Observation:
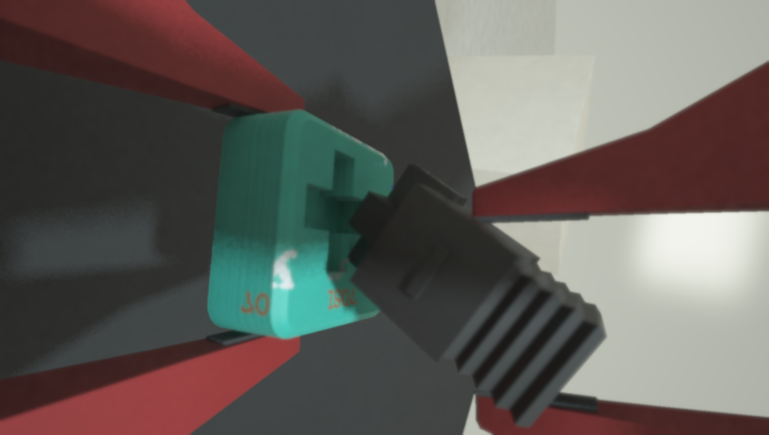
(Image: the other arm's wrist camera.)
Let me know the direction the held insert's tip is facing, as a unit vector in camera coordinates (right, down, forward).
[-0.71, -0.57, 0.41]
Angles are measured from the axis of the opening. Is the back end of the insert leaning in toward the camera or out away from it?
toward
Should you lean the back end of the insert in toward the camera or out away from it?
away
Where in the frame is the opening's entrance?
[341, 212]
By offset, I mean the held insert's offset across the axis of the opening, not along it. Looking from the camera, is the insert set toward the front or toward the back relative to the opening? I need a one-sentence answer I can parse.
It is set toward the back.
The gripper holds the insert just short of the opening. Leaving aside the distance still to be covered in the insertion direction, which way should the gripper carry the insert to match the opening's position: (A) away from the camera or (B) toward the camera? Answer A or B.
B
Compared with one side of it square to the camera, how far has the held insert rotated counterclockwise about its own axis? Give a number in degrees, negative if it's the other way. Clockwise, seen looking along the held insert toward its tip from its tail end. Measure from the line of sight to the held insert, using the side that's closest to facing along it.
11
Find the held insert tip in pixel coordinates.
[385, 213]
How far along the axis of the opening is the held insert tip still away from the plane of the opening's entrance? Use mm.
7 mm
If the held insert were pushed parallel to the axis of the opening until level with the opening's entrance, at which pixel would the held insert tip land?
[356, 212]
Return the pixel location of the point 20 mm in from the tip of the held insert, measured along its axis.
[462, 275]
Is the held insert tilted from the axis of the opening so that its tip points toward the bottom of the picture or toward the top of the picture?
up
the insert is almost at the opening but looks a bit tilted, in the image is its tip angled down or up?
its tip is angled up.
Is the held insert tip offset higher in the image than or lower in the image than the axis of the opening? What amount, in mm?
0 mm
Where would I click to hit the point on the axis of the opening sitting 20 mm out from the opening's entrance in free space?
[438, 214]
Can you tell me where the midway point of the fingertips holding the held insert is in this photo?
[476, 302]
